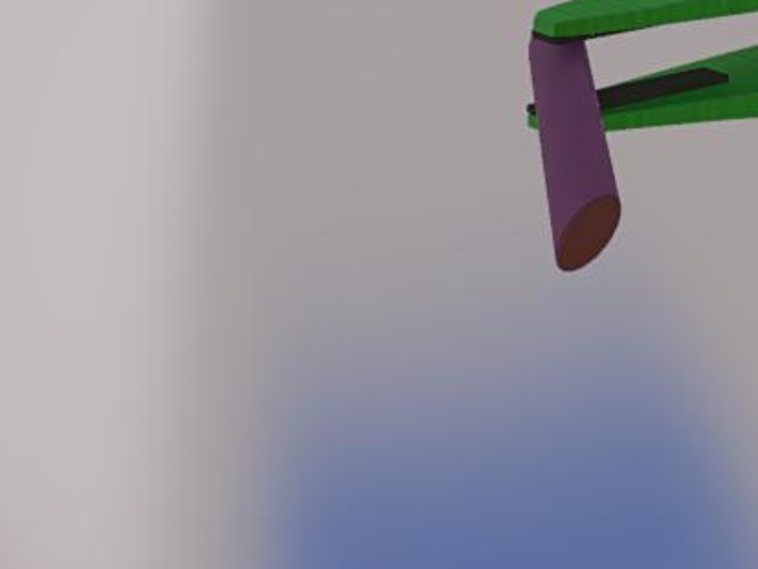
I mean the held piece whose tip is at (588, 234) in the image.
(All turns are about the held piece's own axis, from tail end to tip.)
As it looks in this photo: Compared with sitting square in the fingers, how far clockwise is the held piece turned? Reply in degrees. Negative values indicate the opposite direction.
30.5
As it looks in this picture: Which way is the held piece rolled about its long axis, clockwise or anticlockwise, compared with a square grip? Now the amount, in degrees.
clockwise, 30.5°
